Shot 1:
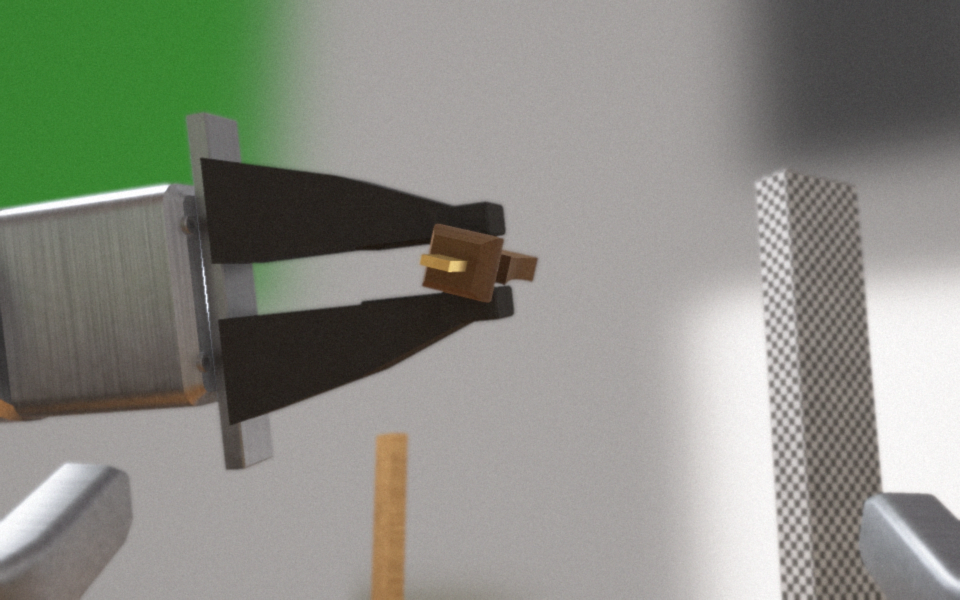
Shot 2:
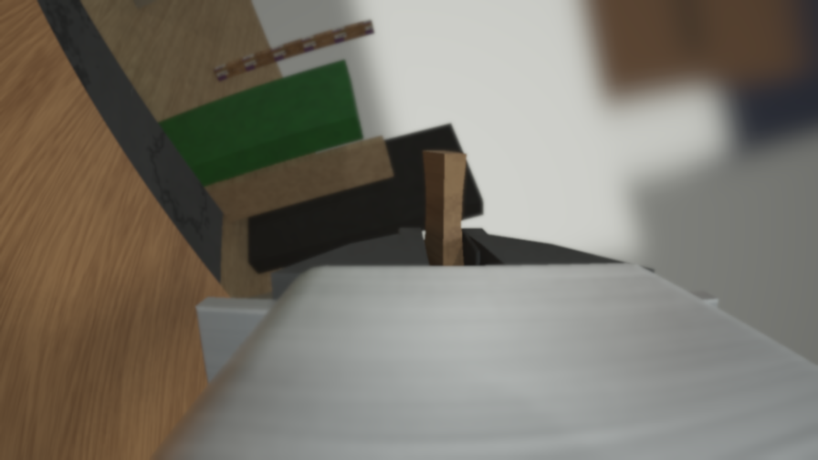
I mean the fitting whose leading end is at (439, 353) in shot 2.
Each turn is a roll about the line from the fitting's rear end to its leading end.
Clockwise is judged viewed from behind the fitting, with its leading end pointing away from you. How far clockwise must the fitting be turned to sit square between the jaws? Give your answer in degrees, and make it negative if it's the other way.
+18.9
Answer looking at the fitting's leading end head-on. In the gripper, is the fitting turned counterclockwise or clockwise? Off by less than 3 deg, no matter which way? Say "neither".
clockwise
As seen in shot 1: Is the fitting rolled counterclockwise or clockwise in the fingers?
clockwise
